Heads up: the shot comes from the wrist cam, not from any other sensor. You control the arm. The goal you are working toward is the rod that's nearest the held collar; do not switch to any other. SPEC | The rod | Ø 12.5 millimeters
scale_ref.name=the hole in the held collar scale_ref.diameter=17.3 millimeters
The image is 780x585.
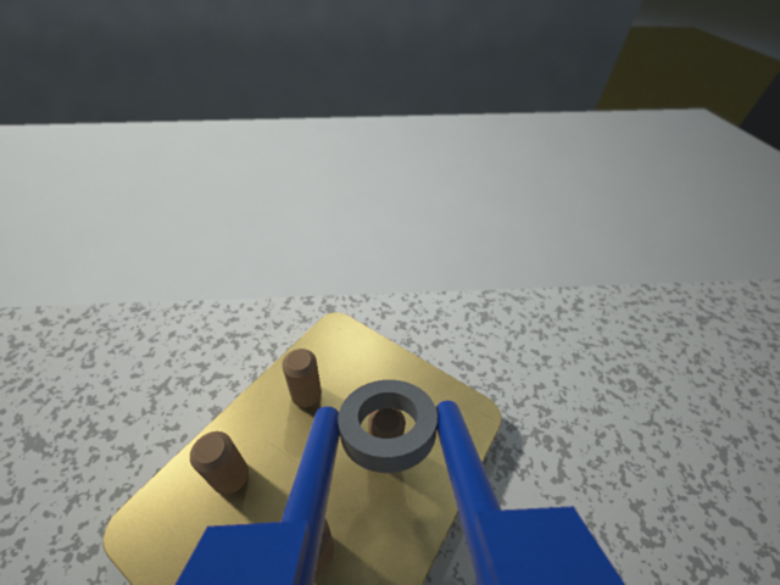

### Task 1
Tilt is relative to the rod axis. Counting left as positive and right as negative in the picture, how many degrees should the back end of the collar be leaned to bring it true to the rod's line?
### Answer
-6°
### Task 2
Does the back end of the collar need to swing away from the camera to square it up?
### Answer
No
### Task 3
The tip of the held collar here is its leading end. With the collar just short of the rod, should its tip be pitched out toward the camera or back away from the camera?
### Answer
Back away from the camera
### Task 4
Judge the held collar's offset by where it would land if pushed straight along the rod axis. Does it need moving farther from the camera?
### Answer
Yes.
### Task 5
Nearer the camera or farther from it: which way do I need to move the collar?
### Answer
Farther from it.
